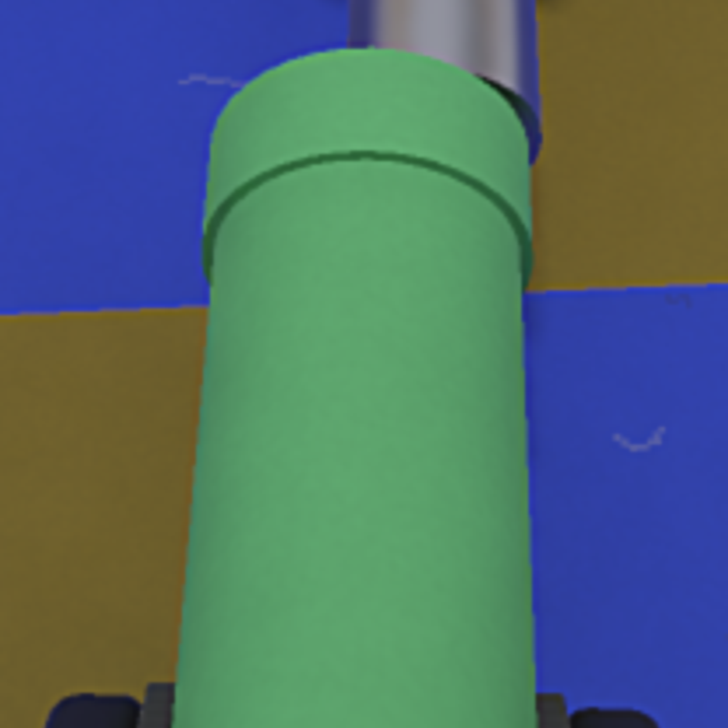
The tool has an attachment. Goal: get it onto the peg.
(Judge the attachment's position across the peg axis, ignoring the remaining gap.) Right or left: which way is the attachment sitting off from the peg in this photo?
left
